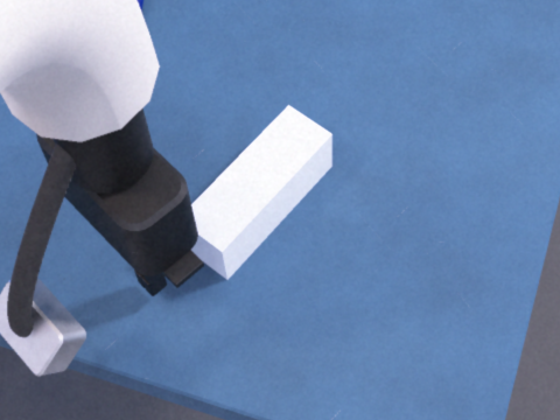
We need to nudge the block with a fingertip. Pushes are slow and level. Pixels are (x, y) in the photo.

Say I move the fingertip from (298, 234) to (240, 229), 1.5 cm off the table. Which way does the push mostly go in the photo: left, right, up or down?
left

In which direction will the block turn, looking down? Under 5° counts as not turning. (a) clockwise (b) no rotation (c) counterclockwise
a
